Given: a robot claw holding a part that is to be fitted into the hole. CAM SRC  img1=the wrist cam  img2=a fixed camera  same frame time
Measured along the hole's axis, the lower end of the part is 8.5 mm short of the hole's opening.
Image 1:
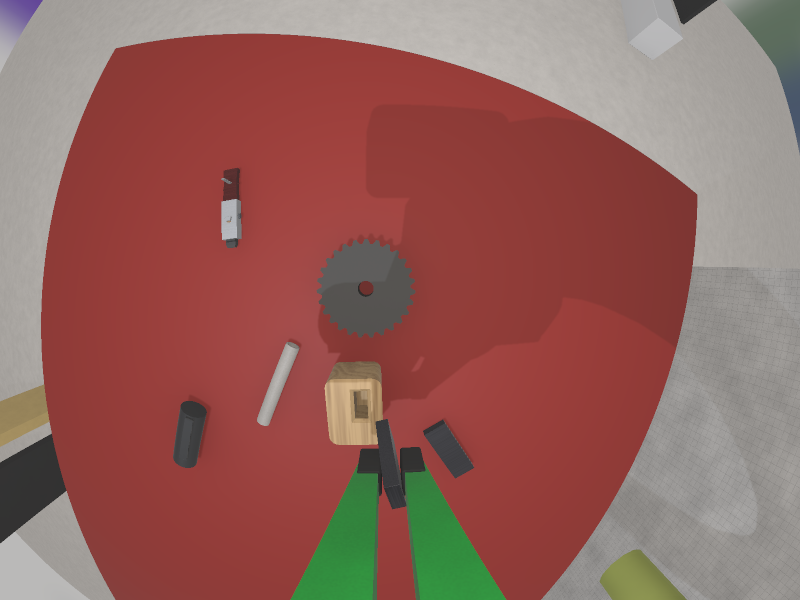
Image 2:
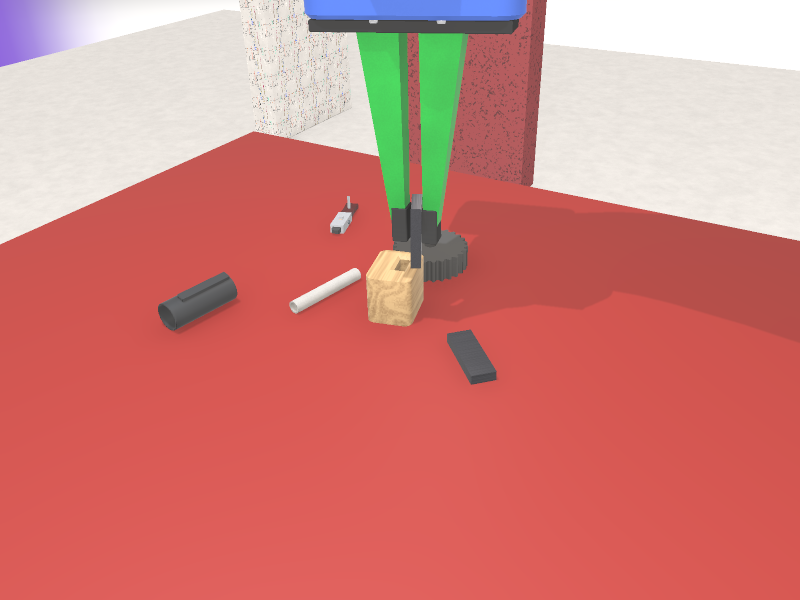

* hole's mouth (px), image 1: (360, 406)
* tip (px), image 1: (384, 431)
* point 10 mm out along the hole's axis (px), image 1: (359, 415)
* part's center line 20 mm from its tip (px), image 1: (389, 459)
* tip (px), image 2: (416, 260)
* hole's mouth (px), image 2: (402, 263)
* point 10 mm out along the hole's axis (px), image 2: (401, 248)
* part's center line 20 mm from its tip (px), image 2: (416, 233)
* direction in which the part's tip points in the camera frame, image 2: [0.01, 0.73, 0.68]
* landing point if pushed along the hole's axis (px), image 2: (416, 273)
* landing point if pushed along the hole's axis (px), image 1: (384, 423)
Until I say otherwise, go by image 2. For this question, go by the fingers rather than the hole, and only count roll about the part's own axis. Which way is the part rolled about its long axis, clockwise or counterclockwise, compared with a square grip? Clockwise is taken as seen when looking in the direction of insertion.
counterclockwise
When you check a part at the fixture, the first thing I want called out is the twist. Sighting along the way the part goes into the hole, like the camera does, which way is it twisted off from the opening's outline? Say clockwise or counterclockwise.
counterclockwise
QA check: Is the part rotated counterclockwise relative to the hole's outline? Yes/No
Yes
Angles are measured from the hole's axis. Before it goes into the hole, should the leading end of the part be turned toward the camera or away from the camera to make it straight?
toward
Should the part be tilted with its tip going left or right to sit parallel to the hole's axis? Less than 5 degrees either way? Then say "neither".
neither
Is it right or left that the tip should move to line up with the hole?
left
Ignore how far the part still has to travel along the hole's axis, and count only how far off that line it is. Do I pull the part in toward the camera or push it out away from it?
Push it out away from the camera, 12.5 mm.
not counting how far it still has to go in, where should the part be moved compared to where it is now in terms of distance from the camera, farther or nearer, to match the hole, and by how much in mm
farther, 12.5 mm
